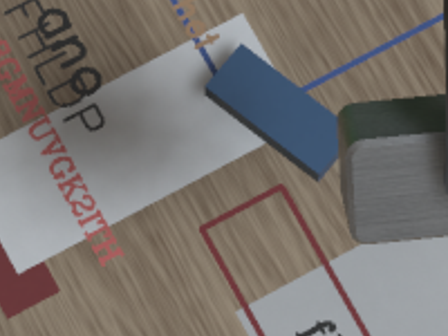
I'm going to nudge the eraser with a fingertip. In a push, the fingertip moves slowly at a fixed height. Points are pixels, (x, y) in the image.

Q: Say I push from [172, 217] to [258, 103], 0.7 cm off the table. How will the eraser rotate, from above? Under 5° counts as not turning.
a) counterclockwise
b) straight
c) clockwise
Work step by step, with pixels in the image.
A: In the image, it goes mostly up.
The center of mass is at [279, 112].
The push's line passes left of the center of mass.
Pushing up, left of the center of mass, turns it clockwise.
Answer: c
